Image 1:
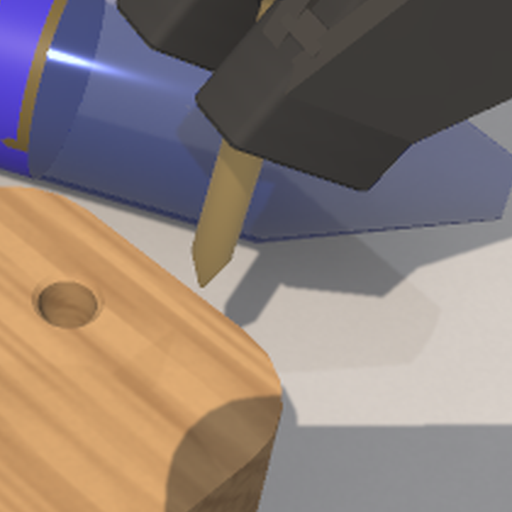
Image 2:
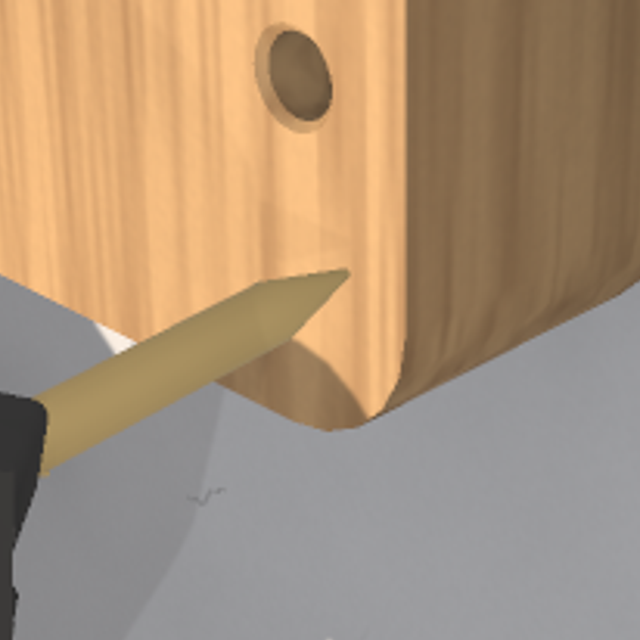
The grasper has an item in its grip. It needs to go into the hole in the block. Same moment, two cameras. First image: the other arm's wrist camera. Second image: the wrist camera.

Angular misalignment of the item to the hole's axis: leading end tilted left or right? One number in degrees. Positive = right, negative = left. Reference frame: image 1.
-4
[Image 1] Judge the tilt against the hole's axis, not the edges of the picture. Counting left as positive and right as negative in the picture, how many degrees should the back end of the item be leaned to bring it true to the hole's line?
4°
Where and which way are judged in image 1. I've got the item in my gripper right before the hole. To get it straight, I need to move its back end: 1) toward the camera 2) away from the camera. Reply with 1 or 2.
2
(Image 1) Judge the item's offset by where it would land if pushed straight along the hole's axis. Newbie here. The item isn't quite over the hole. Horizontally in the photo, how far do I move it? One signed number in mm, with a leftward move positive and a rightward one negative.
+11.7 mm
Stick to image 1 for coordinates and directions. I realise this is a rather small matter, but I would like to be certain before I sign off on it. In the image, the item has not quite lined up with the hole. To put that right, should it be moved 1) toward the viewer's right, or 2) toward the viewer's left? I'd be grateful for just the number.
2
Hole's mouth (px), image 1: (67, 299)
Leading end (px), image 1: (201, 285)
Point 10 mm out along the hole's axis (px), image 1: (74, 229)
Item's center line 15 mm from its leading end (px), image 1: (231, 188)
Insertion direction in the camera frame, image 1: [0.07, 0.61, 0.79]
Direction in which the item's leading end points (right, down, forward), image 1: [0.03, 0.52, 0.85]
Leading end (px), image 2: (347, 272)
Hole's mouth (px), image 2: (292, 78)
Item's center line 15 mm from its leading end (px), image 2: (129, 387)
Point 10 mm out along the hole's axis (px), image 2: (155, 122)
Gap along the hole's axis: 3.4 mm
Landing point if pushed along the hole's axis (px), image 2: (389, 254)
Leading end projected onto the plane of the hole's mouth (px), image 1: (197, 309)
